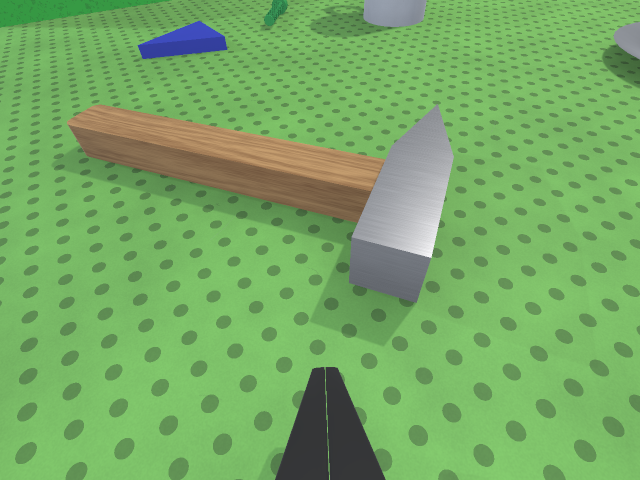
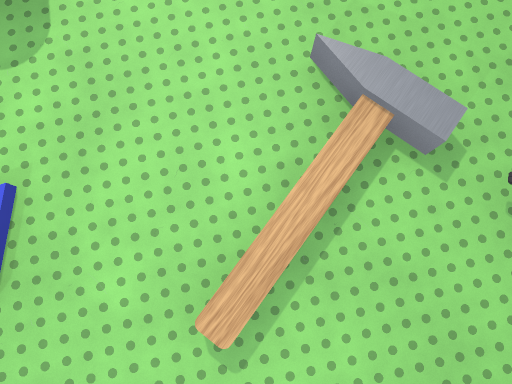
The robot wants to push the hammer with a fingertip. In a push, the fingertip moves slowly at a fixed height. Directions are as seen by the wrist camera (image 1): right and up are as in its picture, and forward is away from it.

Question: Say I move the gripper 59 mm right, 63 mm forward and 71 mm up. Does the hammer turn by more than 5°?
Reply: Yes.

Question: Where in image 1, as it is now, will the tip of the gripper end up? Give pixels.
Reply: [440, 184]

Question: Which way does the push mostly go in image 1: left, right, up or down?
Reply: up

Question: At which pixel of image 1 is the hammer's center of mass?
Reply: [386, 194]

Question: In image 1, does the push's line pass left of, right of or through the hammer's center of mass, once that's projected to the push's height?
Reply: Right of it
